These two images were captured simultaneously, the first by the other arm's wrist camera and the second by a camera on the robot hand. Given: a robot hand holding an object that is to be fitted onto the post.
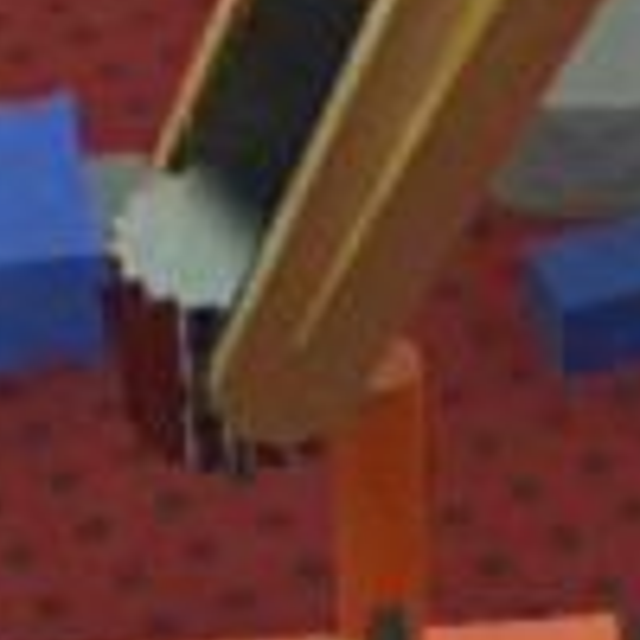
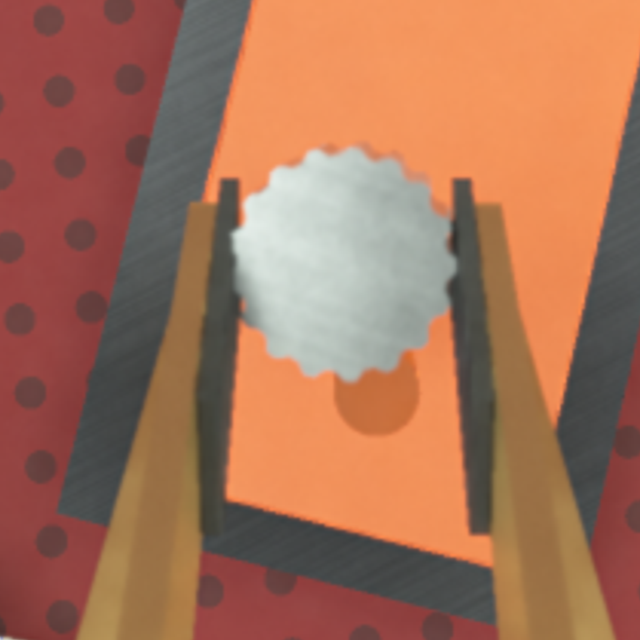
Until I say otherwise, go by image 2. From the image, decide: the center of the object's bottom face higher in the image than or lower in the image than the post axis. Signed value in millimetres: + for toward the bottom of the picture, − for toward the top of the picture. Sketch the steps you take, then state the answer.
Leading end at [352, 244], post at [376, 392]
Gap along the axis ≈ 1.4 mm
Pushed straight on, it lands at [352, 242]
Its miss has a component of 149.2 px toward the top of the picture
Scale that way ≈ 11.91 px/mm
Offset = 149.2 / 11.91 = 12.5 mm
Final answer: -12.5
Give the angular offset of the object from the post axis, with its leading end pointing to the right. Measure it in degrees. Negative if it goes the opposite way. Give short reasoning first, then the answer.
Leading end at [352, 244]
10 mm back along its center line: [346, 254]
If it were straight, that would be at [352, 257]
The difference has a component of 5.8 px to the left
At about 12.38 px/mm, that's 5.8 / 12.38 = 0.5 mm
Its rear end leans asin(0.5 / 10) = 3° that way, so its leading end points to the right
Final answer: 3
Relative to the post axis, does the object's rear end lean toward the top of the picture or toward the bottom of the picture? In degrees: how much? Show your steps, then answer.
Leading end at [352, 244]
10 mm back along its center line: [346, 254]
If it were straight, that would be at [352, 257]
The difference has a component of 2.4 px toward the top of the picture
At about 12.62 px/mm, that's 2.4 / 12.62 = 0.2 mm
Its rear end leans asin(0.2 / 10) = 1° that way, so its leading end points toward the bottom of the picture
Final answer: 1° up
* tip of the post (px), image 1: [376, 362]
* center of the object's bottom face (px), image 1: [235, 398]
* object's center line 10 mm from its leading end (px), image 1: [229, 307]
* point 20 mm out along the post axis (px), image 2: [380, 437]
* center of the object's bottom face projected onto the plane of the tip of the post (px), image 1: [235, 411]
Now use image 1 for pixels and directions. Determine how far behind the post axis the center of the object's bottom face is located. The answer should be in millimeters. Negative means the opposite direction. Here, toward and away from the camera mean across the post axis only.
-5.2
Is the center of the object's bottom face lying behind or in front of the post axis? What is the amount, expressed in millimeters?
5.2 mm in front
